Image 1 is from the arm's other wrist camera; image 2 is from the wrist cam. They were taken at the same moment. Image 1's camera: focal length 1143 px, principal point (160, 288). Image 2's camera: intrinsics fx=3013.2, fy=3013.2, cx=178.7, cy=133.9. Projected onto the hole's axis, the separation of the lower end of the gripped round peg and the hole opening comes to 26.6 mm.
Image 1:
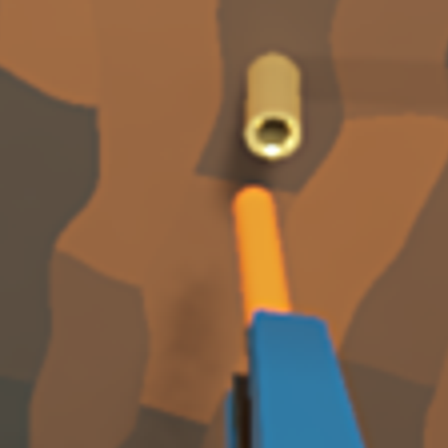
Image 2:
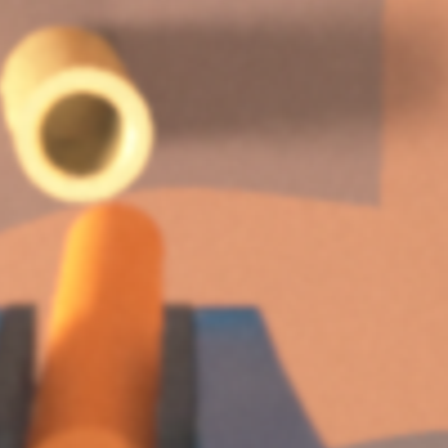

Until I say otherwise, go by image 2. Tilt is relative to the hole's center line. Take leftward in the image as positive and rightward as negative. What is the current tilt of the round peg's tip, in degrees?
-6°
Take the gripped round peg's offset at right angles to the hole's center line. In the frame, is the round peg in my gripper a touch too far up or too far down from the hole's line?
down
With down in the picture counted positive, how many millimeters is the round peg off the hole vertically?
4 mm
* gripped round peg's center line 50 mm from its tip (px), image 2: (99, 393)
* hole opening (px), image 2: (83, 135)
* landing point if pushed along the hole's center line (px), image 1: (254, 133)
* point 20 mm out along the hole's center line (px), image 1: (274, 188)
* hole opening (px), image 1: (273, 134)
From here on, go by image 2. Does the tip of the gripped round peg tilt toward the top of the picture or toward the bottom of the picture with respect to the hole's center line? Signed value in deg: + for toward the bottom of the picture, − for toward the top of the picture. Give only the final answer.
+3
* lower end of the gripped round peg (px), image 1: (253, 205)
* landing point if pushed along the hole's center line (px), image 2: (90, 182)
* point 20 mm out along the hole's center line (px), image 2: (102, 181)
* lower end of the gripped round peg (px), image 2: (116, 250)
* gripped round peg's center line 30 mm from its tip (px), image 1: (265, 292)
